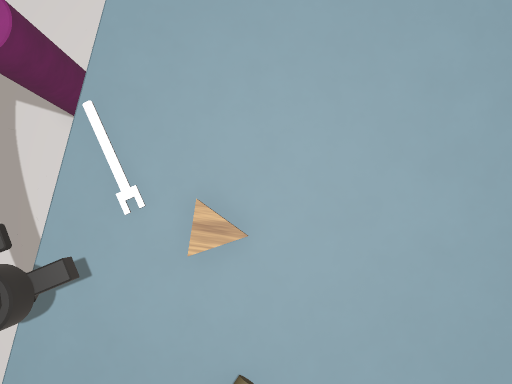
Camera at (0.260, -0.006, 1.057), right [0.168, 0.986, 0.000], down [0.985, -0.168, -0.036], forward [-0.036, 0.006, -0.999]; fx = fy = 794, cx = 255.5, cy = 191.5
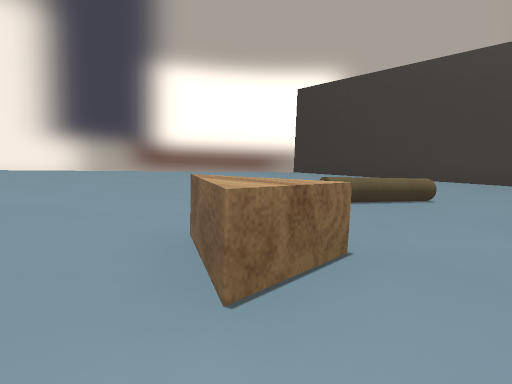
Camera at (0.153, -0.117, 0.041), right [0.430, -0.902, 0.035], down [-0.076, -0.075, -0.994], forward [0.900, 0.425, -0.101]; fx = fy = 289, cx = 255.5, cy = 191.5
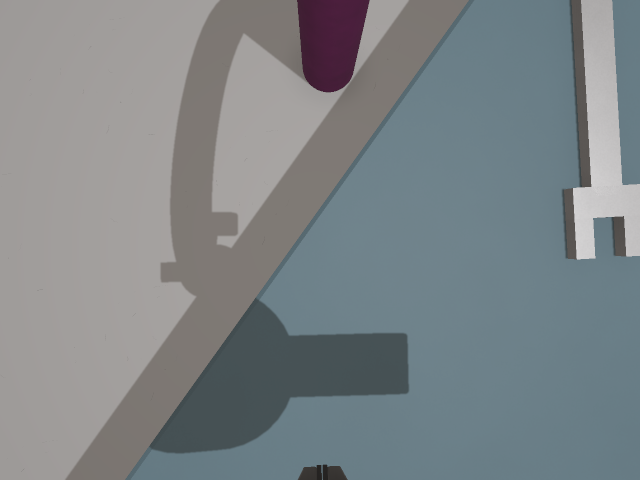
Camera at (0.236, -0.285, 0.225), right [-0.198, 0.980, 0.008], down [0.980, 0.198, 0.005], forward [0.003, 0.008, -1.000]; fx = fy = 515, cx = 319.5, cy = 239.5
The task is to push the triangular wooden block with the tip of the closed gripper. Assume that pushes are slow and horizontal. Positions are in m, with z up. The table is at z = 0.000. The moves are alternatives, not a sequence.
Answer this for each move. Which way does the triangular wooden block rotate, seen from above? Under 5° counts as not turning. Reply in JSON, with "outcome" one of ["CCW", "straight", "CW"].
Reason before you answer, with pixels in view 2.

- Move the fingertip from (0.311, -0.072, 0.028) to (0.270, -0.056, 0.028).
Center of mass: (255, 219)
Path: (304, 187) to (245, 190)
Looking along the push, its line passes 0.011 m right of the center of mass.
Pushing on the right turns it counterclockwise.
Answer: {"outcome": "CCW"}

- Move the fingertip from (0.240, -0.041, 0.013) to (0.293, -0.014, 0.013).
Center of mass: (255, 219)
Path: (175, 231) to (200, 207)
Looking along the push, its line passes 0.032 m left of the center of mass.
Pushing on the left turns it clockwise.
Answer: {"outcome": "CW"}

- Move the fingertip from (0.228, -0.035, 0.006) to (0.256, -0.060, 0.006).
Center of mass: (255, 219)
Path: (138, 253) to (235, 244)
The line of the push goes through the center of mass.
That leaves almost no lever to turn it.
Answer: {"outcome": "straight"}

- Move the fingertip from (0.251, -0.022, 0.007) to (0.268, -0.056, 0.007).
Center of mass: (255, 219)
Path: (158, 233) to (240, 235)
Looking along the push, its line passes 0.009 m left of the center of mass.
Pushing on the left turns it clockwise.
Answer: {"outcome": "CW"}

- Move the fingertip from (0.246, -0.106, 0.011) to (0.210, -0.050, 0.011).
Center of mass: (255, 219)
Path: (346, 260) to (127, 261)
Looking along the push, its line passes 0.036 m left of the center of mass.
Pushing on the left turns it clockwise.
Answer: {"outcome": "CW"}

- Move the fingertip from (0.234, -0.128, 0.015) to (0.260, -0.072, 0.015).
Center of mass: (255, 219)
Path: (432, 272) to (267, 225)
The line of the push goes through the center of mass.
That leaves almost no lever to turn it.
Answer: {"outcome": "straight"}

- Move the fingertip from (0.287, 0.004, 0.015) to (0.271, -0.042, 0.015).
Center of mass: (255, 219)
Path: (169, 201) to (219, 213)
The line of the push goes through the center of mass.
That leaves almost no lever to turn it.
Answer: {"outcome": "straight"}

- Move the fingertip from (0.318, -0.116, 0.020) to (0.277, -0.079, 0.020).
Center of mass: (255, 219)
Path: (388, 207) to (295, 211)
The line of the push goes through the center of mass.
The fingertip meets that side 51° from head-on, so it slides along it, and the force ends up left of the center of mass.
That turns it clockwise.
Answer: {"outcome": "CW"}
